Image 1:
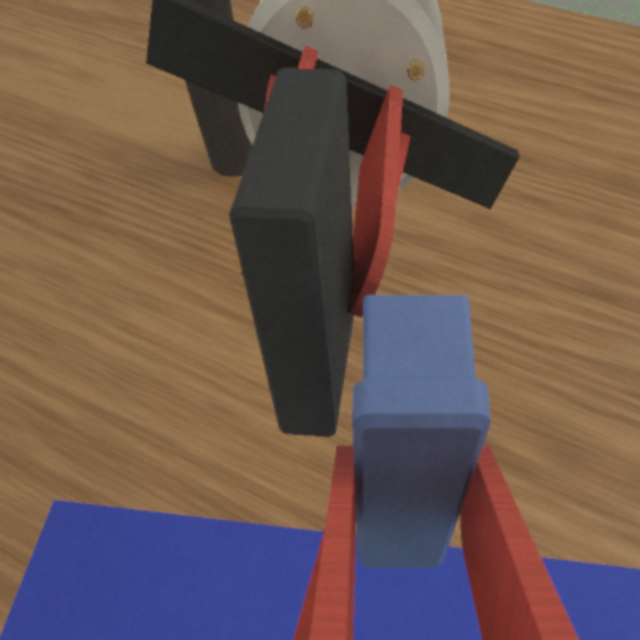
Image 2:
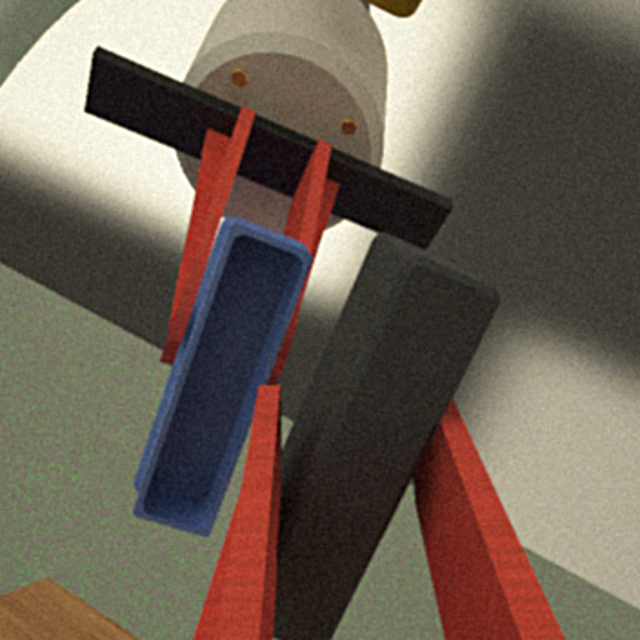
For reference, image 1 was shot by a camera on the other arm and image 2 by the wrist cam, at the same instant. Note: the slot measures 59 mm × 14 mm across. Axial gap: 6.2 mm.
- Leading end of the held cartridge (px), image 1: (292,349)
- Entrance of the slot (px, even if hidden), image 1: (405,403)
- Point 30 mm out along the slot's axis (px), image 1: (401,288)
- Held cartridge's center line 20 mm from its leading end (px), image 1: (307,277)
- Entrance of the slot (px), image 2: (219,389)
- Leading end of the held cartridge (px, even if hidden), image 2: (345,387)
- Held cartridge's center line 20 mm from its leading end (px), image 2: (351,421)
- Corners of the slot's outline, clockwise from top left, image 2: (236,230), (306,258), (205,531), (139,512)
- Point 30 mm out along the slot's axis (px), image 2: (222,432)
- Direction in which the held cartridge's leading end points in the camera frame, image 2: [-0.01, -0.33, 0.94]
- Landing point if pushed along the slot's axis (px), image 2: (339,381)
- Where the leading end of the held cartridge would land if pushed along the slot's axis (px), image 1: (290,375)
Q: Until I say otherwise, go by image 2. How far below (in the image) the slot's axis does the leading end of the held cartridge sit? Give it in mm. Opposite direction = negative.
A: -1.0
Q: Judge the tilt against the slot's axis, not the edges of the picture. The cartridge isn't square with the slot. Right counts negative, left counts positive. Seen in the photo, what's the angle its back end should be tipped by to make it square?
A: -7°
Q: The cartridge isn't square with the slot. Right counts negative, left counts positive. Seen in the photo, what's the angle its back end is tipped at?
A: 7°
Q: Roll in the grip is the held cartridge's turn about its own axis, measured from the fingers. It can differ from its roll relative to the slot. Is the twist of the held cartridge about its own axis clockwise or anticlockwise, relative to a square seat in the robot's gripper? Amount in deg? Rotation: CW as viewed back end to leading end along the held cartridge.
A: 22 degrees clockwise
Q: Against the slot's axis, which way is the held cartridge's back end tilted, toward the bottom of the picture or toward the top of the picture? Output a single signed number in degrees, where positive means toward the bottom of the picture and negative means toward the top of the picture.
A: +3
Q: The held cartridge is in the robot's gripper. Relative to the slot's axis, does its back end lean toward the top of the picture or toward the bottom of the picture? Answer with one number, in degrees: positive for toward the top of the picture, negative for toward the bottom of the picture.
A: -3
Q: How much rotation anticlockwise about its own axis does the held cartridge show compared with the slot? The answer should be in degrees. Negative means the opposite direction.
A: -1
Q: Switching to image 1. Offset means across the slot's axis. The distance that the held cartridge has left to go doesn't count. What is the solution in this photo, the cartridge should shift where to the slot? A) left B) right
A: B
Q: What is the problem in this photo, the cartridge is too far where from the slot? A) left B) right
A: A
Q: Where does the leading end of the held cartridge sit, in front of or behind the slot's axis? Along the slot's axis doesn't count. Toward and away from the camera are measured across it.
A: In front
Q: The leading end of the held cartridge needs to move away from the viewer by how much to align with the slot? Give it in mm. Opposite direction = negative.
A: +8.8
